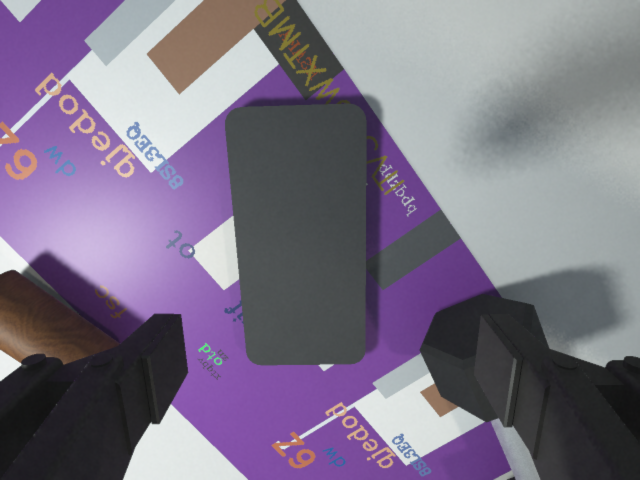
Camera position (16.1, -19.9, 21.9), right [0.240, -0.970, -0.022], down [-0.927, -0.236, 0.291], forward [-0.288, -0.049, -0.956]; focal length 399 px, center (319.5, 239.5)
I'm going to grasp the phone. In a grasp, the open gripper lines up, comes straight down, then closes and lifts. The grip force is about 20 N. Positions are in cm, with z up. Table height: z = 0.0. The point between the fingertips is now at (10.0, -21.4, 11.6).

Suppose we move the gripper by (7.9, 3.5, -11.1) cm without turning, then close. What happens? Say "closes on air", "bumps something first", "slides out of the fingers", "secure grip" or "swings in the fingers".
closes on air
